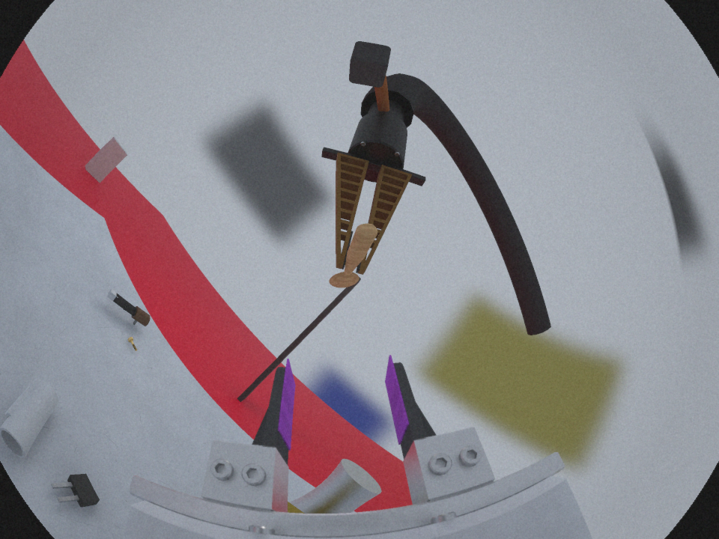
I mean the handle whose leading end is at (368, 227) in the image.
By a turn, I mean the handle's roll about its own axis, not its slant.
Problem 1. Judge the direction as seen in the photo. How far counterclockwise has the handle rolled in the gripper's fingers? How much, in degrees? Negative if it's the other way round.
15
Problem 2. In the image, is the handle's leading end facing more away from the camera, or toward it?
Toward
